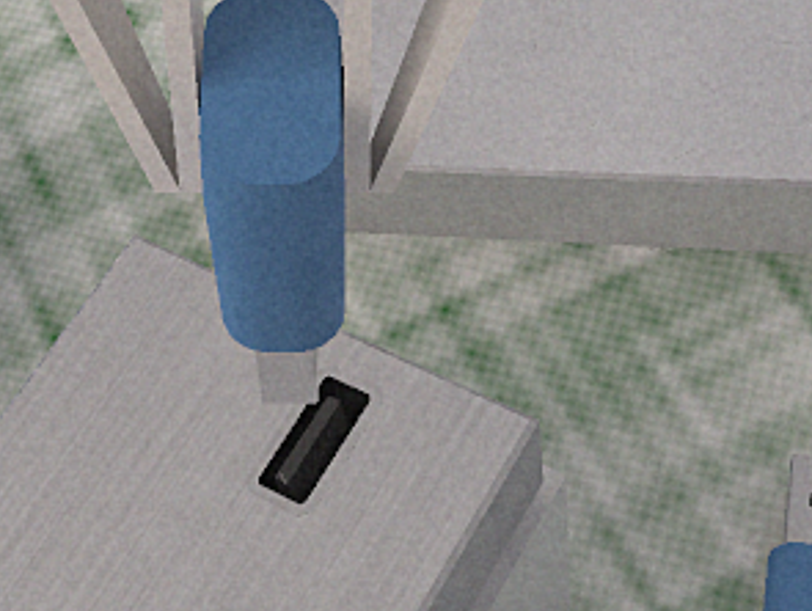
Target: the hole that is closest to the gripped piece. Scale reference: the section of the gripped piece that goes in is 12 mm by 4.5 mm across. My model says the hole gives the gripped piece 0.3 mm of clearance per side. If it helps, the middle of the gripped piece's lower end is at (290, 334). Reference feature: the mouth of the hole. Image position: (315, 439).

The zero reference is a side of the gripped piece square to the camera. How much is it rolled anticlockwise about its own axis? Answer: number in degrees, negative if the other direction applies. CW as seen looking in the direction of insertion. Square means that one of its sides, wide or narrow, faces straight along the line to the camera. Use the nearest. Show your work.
Across its tip, its midline runs from (261, 334) to (318, 334)
Square to the camera, that would run from (261, 336) to (318, 332)
So it's rolled about 5° clockwise
Answer: -5
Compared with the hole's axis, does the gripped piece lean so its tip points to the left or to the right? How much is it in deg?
left, 6°
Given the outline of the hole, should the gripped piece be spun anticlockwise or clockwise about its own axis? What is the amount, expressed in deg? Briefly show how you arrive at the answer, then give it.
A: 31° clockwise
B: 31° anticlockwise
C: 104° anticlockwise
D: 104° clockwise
Across its tip, its midline runs from (261, 334) to (318, 334)
Matched to the hole, that would run from (266, 321) to (314, 347)
So it's rolled about 31° anticlockwise
Answer: A
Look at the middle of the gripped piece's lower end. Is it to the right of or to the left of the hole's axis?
right
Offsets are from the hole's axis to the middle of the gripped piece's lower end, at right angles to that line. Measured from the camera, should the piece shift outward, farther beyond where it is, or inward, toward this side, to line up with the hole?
Outward
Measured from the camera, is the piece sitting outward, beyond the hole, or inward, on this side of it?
Inward
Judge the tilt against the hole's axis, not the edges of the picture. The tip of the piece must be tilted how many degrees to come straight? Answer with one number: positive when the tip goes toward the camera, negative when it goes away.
+6°
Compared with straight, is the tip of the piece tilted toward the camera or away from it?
The tip is tilted 6° away from the camera.
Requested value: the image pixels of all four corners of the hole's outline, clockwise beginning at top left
(326, 374), (373, 396), (302, 507), (255, 482)
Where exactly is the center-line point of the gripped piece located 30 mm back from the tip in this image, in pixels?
(273, 124)
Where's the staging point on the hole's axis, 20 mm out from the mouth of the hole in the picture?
(280, 332)
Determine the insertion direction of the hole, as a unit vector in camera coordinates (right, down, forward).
[0.12, 0.49, 0.86]
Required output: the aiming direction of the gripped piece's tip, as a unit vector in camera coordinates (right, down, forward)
[0.00, 0.44, 0.90]
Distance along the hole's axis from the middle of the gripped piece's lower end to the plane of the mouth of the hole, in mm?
24.6 mm
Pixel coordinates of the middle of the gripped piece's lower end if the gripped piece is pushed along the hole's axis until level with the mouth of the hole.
(332, 467)
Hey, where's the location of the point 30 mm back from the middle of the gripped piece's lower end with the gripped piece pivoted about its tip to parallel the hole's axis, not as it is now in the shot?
(216, 101)
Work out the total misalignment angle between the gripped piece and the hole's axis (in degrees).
8°
